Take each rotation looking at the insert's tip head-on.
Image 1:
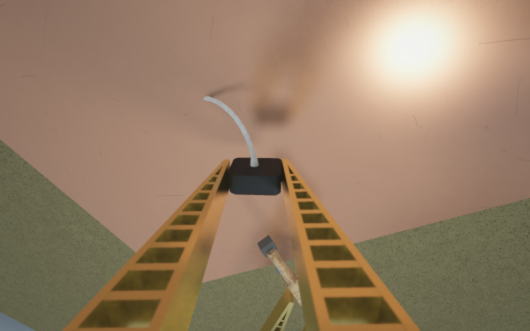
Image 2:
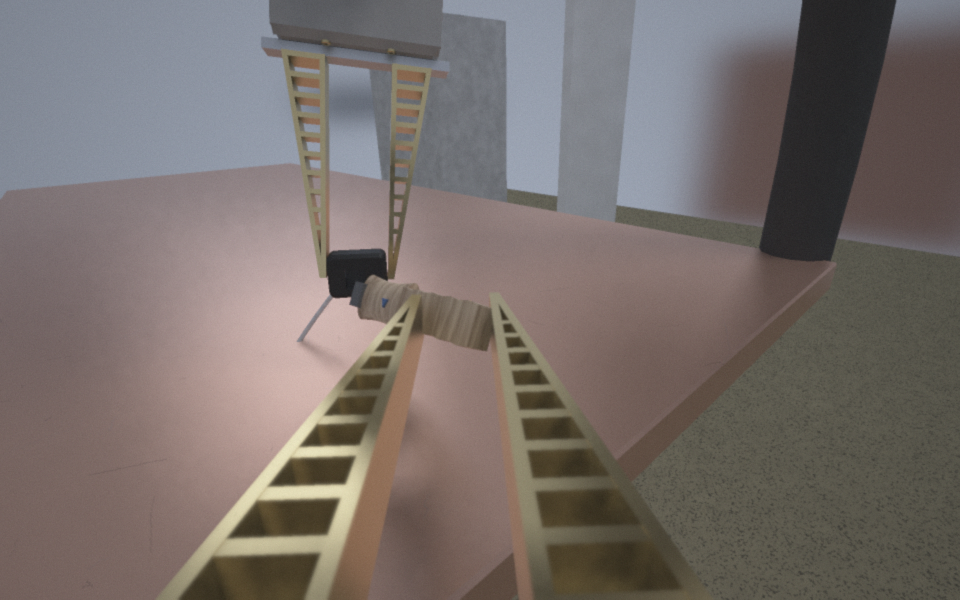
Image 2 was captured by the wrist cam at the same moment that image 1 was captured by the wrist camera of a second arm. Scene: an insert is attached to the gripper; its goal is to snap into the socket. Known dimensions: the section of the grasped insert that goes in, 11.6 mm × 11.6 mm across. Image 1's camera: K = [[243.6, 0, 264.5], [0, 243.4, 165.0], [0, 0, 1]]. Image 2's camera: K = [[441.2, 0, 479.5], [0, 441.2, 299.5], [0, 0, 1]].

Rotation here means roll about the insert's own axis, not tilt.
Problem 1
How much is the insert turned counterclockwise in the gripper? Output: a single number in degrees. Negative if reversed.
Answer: 22
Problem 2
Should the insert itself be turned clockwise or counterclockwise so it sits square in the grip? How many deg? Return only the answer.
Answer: 22° clockwise
